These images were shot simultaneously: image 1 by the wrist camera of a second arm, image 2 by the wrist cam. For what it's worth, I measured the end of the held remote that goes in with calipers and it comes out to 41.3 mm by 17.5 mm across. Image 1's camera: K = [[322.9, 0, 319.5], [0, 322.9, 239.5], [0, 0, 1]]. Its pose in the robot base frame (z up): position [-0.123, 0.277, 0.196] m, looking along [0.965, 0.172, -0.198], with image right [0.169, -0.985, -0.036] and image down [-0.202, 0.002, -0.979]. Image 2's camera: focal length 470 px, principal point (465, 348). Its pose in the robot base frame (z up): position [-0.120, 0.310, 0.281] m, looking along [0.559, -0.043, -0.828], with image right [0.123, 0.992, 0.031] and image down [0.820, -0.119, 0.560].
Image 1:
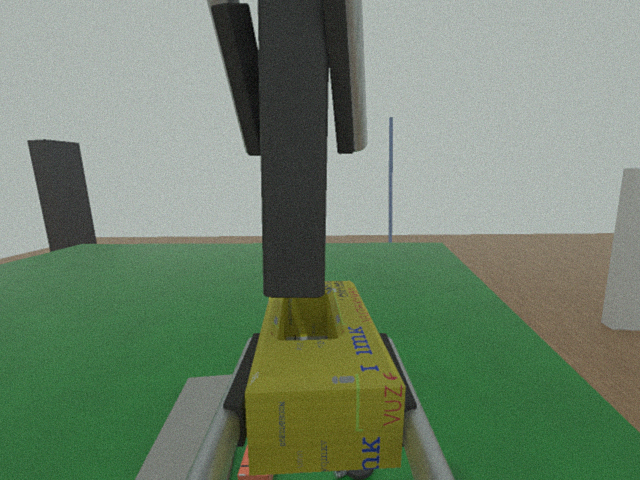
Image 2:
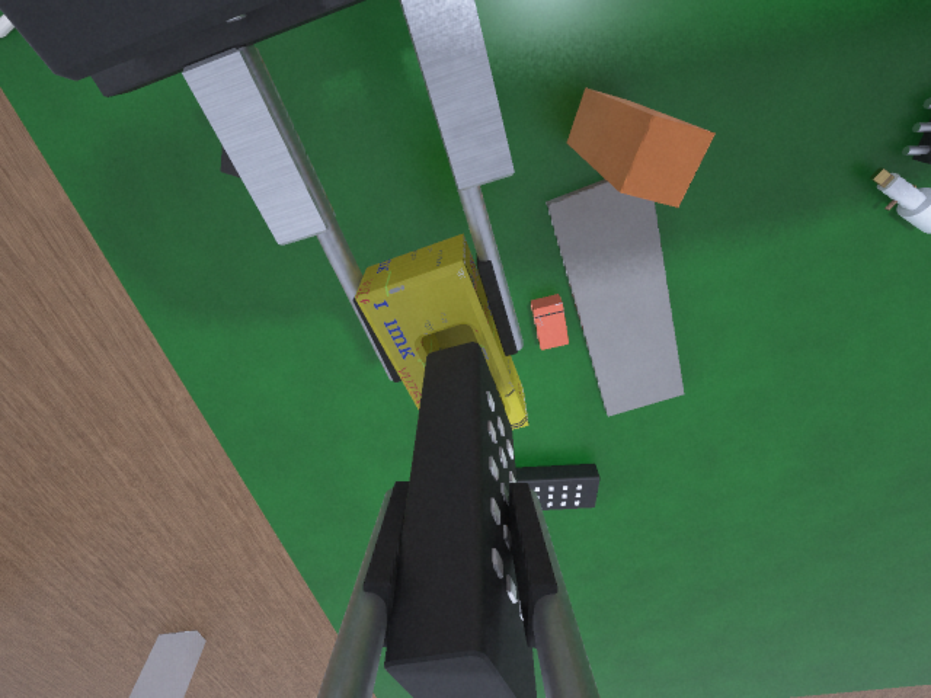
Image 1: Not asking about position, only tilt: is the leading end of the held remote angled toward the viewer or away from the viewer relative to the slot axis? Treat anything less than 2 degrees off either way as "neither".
neither
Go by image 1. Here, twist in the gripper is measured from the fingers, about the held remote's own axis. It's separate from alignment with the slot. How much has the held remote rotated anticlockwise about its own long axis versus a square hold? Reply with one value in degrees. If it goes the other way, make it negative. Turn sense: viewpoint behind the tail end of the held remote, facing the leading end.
19
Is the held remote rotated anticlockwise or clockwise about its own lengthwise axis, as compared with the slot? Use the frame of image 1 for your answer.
clockwise
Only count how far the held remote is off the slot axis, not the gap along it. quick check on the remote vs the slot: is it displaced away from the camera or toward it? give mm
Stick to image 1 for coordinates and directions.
toward the camera, 2.7 mm
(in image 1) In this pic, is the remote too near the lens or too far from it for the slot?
Too near
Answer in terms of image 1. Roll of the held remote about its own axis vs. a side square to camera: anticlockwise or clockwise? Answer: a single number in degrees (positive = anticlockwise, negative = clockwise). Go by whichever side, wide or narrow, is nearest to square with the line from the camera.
-2
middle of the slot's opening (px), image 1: (306, 307)
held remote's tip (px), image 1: (296, 276)
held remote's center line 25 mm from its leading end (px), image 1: (296, 202)
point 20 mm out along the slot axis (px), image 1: (306, 252)
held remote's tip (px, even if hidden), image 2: (471, 395)
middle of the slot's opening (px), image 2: (465, 379)
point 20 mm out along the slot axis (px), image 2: (464, 419)
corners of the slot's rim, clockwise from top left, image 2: (417, 340), (469, 324), (507, 414), (461, 426)
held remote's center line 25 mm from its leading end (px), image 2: (471, 453)
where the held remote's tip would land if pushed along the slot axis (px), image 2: (471, 371)
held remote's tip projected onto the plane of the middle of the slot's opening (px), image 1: (297, 311)
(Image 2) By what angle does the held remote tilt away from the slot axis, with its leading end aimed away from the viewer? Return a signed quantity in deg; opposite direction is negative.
-1
